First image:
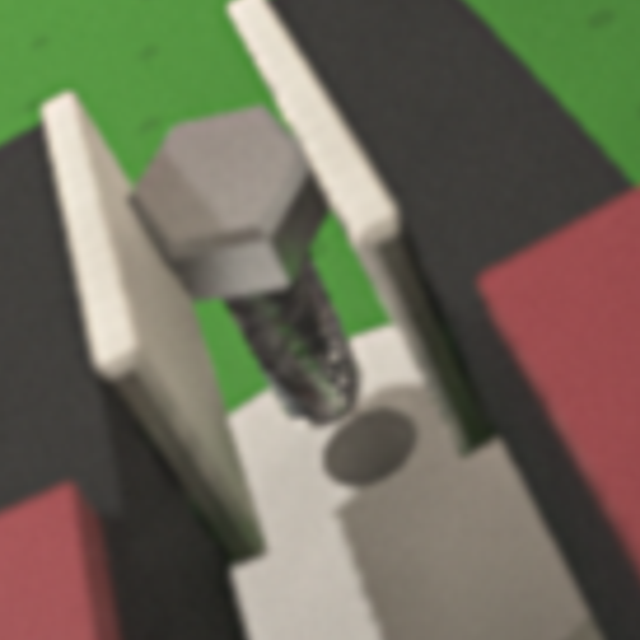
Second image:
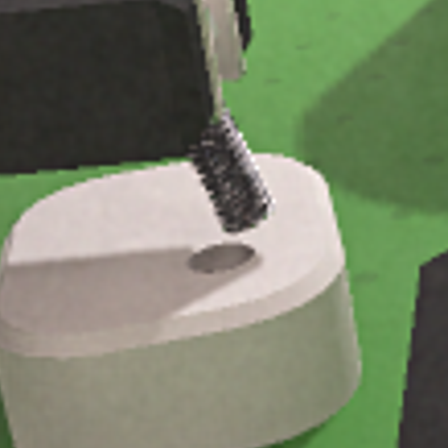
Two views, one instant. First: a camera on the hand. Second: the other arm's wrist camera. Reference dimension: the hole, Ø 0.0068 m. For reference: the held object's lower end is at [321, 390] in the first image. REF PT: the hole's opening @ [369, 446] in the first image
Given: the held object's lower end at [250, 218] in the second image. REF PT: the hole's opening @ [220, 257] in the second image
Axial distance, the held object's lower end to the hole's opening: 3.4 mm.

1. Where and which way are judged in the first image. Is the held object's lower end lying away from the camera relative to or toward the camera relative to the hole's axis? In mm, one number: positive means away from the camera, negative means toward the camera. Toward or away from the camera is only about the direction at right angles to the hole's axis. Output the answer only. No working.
3
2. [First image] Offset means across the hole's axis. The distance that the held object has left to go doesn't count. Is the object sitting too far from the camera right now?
Yes
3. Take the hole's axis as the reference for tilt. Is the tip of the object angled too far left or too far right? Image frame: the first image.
Too far left
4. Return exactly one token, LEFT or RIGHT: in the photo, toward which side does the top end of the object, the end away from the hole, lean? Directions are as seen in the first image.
RIGHT
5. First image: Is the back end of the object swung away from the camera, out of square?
No
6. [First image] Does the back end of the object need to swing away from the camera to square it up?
Yes
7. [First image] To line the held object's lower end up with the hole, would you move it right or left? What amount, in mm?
Right, 1 mm
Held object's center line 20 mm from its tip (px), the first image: [233, 209]
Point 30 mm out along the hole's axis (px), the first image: [174, 90]
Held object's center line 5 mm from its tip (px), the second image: [228, 176]
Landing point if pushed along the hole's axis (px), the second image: [255, 249]
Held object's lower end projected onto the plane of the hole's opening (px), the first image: [339, 423]
